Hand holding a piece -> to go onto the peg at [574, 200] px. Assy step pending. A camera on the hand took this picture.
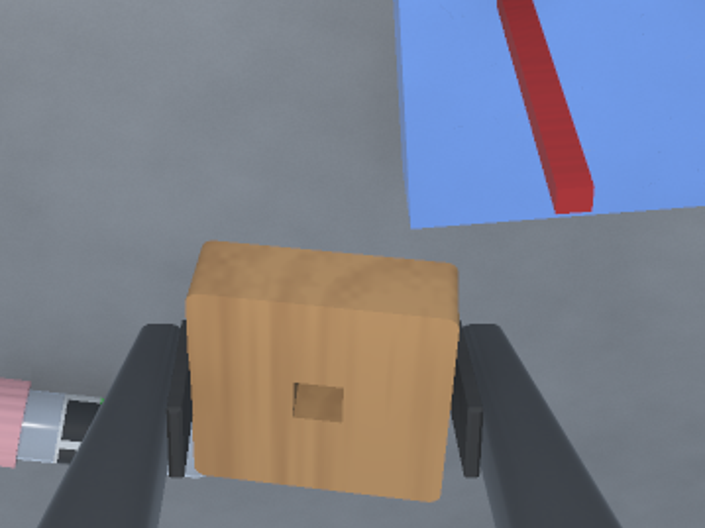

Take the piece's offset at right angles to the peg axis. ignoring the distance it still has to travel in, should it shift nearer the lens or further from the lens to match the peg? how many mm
further from the lens, 11.2 mm

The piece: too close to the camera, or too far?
Too close

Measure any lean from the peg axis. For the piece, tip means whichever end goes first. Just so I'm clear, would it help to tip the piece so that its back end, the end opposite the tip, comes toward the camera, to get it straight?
No

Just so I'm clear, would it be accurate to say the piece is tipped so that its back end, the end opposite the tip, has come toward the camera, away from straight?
Yes

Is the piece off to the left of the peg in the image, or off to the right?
It's off to the left.

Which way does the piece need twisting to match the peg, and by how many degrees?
Counterclockwise, 5.7°

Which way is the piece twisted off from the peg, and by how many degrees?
Clockwise, 5.7°

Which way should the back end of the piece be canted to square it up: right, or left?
It should be canted right.

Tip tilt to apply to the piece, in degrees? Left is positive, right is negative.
+6.4°

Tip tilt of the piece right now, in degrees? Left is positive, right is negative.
-6.4°
